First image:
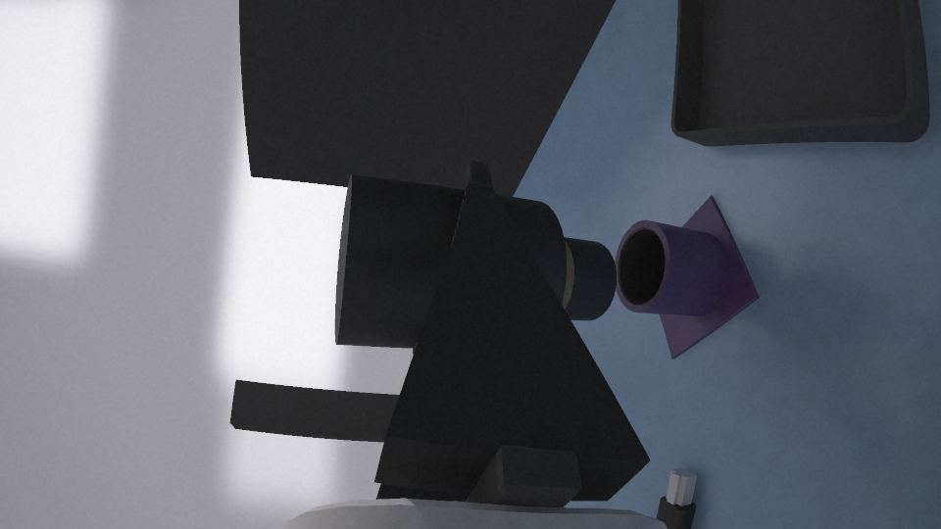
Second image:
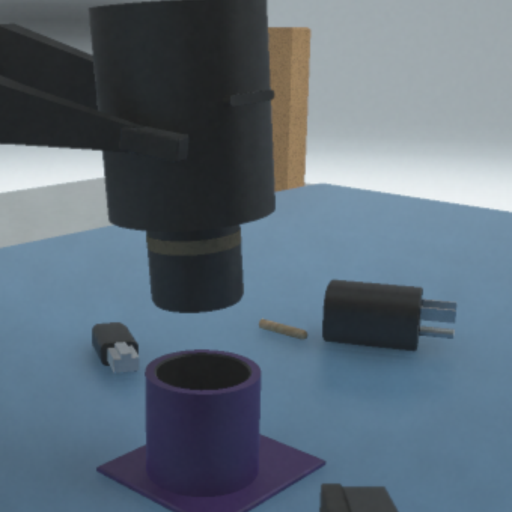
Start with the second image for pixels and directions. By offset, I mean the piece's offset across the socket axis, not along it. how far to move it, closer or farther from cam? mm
closer, 8.3 mm

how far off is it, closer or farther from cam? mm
farther, 8.3 mm

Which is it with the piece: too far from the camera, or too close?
Too far from the camera, 8.3 mm.

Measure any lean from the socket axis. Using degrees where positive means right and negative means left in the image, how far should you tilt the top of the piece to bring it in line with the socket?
4°

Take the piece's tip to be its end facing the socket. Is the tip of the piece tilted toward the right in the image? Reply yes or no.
yes

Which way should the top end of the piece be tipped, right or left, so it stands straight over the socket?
It should be tipped right.

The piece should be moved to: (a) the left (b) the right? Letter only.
b

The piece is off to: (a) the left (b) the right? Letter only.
a

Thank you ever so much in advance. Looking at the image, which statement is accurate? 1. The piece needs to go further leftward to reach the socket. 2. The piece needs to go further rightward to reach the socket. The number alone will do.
2
